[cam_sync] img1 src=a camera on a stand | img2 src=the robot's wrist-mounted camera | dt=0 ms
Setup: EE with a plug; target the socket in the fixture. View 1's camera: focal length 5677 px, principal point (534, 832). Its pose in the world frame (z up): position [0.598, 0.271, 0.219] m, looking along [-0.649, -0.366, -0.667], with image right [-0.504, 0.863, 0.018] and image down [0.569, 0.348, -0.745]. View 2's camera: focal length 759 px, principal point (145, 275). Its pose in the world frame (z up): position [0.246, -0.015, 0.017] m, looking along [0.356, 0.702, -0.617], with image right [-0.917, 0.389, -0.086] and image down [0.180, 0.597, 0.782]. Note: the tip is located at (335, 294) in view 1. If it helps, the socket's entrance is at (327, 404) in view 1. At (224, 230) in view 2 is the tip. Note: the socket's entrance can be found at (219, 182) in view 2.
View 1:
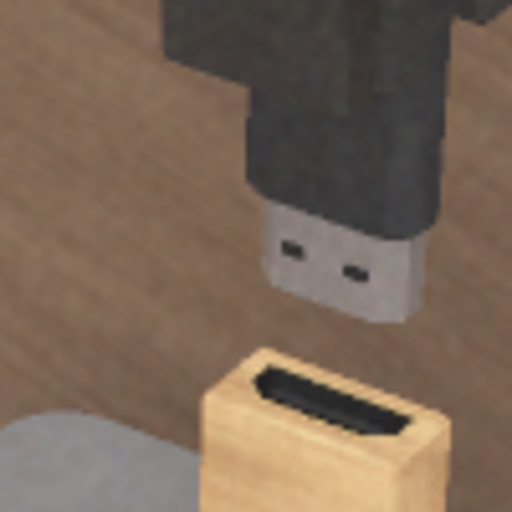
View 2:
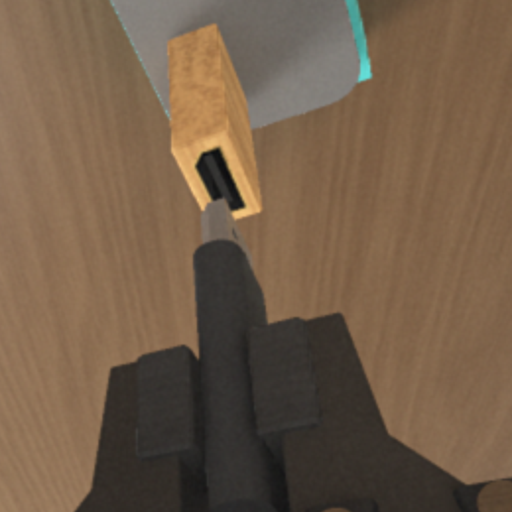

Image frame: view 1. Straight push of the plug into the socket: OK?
Yes. It's lined up and straight, so push it straight in.
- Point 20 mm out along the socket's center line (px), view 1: (338, 199)
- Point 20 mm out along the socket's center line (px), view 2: (228, 274)
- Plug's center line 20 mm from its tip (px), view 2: (235, 335)
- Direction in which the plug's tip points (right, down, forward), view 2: [-0.01, -0.76, 0.65]
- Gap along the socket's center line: 10.9 mm
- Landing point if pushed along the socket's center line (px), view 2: (220, 183)
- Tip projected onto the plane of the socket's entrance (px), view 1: (329, 405)
